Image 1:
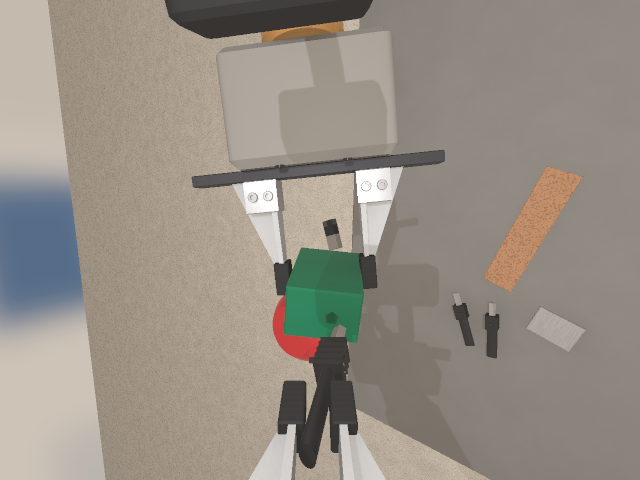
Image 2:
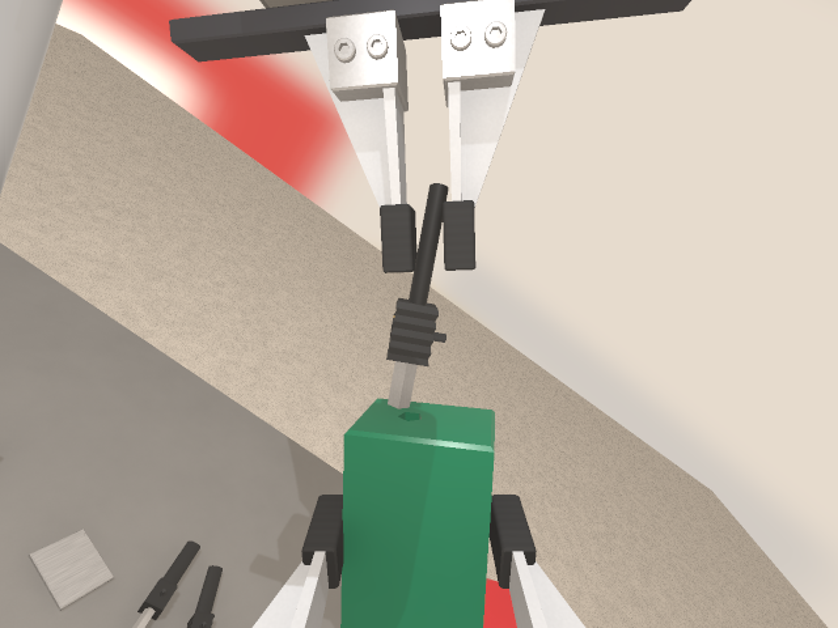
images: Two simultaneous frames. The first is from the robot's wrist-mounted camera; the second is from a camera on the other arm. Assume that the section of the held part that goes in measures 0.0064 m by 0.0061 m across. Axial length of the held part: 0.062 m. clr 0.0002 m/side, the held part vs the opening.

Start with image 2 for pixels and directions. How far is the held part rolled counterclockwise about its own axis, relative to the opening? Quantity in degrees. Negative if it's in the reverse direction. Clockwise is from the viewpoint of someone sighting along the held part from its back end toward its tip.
14
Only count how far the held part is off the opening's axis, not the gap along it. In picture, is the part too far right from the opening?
No
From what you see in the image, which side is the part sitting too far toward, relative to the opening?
The left
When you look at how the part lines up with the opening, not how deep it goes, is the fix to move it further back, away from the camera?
No
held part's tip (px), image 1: (340, 329)
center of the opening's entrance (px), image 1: (331, 318)
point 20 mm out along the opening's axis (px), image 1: (329, 345)
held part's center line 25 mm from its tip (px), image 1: (330, 366)
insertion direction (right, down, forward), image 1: [0.07, -0.32, 0.95]
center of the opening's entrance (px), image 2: (410, 416)
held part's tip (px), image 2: (398, 404)
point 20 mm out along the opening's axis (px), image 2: (413, 344)
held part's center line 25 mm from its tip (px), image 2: (414, 320)
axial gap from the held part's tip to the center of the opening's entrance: 1.0 mm
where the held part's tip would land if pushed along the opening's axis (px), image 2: (398, 408)
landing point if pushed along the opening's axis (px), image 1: (340, 328)
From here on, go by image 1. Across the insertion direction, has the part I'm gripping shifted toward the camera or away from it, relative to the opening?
It has shifted away from the camera.
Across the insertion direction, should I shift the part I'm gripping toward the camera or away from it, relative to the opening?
I should shift it toward the camera.
